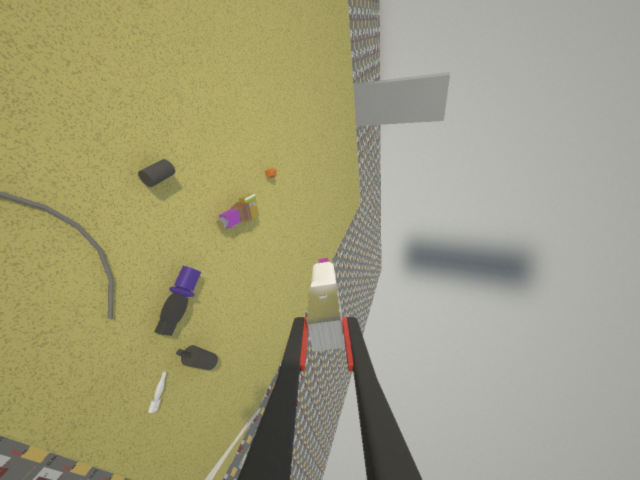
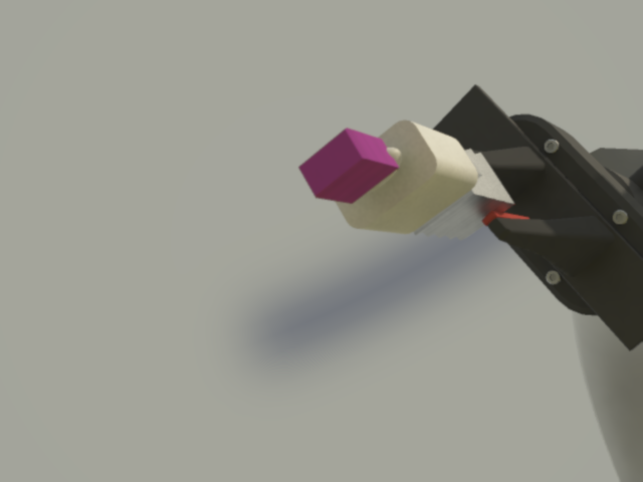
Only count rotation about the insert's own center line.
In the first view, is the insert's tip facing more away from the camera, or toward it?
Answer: away

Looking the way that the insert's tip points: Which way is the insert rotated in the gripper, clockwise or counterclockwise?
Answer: counterclockwise
